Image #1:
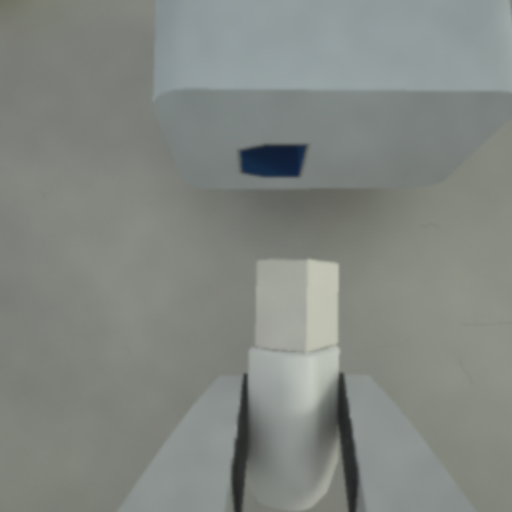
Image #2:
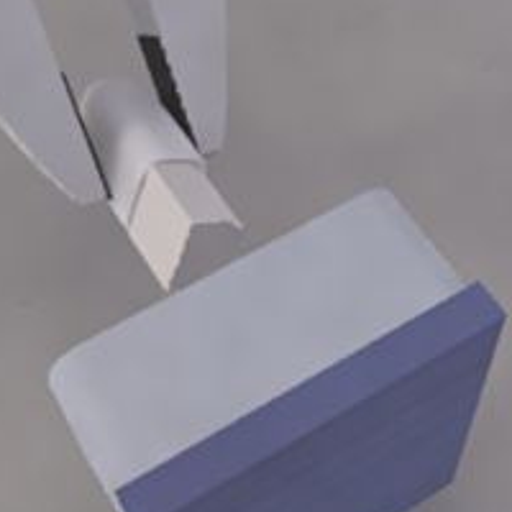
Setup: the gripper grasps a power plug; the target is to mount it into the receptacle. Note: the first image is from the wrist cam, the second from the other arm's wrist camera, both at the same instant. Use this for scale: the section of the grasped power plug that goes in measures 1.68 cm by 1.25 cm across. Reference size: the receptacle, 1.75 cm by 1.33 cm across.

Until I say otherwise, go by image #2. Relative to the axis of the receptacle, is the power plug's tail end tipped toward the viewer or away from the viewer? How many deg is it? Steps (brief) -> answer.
Tip at [207, 255]
30 mm back along its center line: [140, 160]
If it were straight, that would be at [131, 147]
The difference has a component of 14.2 px away from the viewer
At about 3.04 px/mm, that's 14.2 / 3.04 = 4.7 mm
Its tail end leans asin(4.7 / 30) = 9° that way, so its tip points toward the viewer
So: 9° away

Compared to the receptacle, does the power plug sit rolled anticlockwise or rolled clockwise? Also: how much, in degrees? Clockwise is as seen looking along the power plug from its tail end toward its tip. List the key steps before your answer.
Across its tip, its midline runs from [179, 257] to [235, 254]
Matched to the receptacle, that would run from [178, 270] to [237, 241]
So it's rolled about 30° anticlockwise
So: 30° anticlockwise

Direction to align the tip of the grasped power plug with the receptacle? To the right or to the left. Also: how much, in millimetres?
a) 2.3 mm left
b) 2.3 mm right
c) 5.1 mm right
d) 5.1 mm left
c

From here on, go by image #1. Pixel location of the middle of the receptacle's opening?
[271, 162]

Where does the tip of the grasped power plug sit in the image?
[296, 261]

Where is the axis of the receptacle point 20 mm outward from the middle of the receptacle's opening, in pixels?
[274, 253]

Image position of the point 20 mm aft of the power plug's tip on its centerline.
[295, 357]

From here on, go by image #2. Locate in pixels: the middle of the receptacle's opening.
[289, 323]

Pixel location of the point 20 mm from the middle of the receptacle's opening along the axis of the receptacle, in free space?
[233, 244]

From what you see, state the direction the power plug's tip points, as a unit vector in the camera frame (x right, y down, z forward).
[0.51, 0.69, -0.51]

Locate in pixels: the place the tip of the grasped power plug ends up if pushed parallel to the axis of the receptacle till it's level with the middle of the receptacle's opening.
[267, 340]

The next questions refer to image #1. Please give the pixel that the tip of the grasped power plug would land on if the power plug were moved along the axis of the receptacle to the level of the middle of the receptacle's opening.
[293, 165]

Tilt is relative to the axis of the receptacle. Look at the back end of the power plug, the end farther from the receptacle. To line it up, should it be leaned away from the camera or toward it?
Toward it

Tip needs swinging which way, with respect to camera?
Away from the camera.
